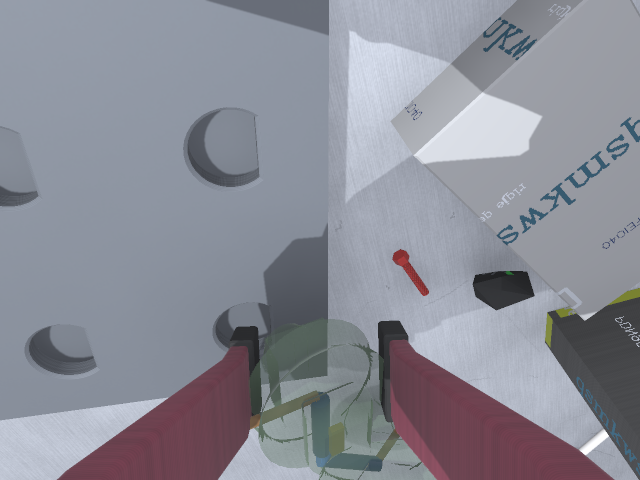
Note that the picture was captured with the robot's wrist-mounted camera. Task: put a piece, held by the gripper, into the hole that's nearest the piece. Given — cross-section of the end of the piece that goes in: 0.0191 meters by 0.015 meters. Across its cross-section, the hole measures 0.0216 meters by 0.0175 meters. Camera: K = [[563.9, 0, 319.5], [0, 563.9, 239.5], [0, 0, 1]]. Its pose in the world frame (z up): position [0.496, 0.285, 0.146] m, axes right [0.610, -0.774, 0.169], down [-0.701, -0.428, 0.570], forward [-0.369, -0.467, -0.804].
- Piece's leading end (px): (284, 339)
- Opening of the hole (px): (250, 330)
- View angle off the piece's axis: 50°
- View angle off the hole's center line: 44°
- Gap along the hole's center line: 2.8 mm
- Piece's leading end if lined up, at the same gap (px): (250, 336)
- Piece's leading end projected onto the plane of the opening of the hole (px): (283, 333)

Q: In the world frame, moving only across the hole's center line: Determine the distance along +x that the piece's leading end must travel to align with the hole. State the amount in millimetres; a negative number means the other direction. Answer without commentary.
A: -3.9

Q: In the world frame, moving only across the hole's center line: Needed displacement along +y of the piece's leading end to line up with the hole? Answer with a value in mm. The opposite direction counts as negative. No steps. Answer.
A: +10.3

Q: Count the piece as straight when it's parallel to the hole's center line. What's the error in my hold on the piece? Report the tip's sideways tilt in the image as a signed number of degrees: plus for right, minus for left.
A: -16°

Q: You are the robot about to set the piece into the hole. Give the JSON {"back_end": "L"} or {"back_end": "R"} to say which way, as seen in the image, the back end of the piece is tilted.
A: {"back_end": "R"}

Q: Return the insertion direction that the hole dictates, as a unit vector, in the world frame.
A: [0.00, 0.00, -1.00]

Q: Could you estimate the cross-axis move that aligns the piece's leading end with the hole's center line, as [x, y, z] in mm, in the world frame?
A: [-3.9, 10.3, 0.0]

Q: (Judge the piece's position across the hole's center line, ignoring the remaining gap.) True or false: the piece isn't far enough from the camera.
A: False

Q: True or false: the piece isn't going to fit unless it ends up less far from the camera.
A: True

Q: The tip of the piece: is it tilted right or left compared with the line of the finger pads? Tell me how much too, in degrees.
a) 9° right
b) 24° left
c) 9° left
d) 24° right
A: b

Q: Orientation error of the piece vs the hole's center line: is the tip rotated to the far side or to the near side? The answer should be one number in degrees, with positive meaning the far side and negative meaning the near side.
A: -2
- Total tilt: 16°
